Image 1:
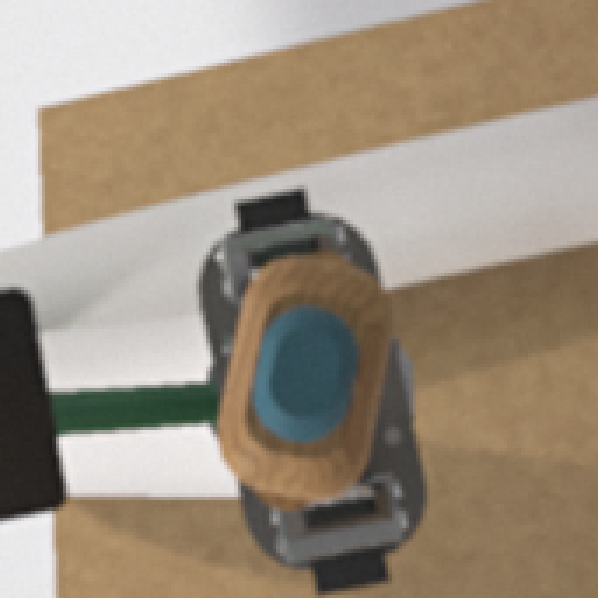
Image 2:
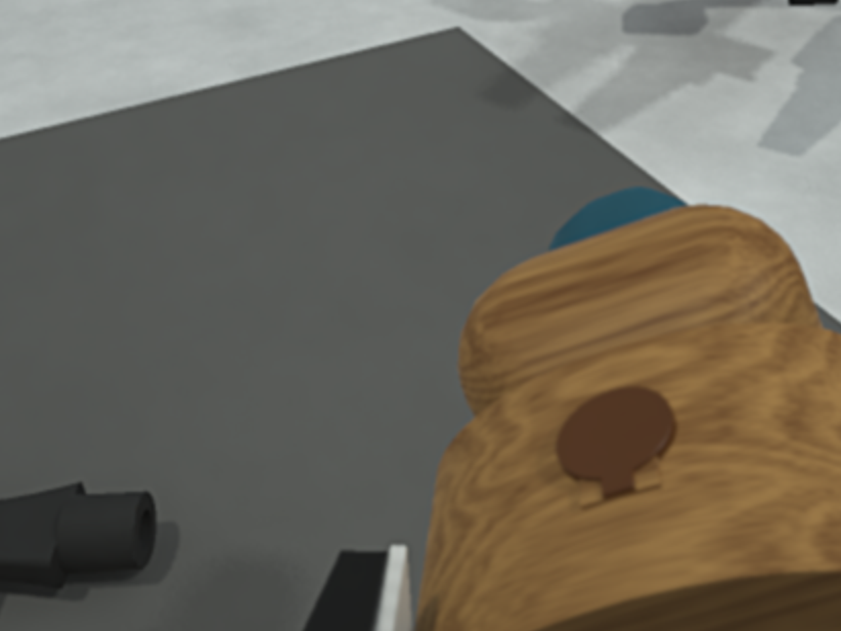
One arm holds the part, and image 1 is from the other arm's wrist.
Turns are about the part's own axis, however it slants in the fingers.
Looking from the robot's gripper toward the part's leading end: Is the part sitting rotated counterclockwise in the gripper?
yes

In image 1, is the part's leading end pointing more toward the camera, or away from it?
toward

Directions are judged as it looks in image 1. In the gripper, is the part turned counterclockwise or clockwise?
clockwise

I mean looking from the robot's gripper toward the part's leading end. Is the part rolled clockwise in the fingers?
no
